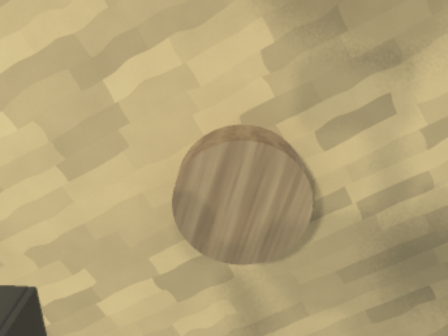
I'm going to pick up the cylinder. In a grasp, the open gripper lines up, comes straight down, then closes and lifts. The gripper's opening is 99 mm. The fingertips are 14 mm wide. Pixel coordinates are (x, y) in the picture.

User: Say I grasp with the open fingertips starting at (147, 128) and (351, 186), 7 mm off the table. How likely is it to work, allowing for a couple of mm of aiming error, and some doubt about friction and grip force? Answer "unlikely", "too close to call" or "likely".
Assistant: likely
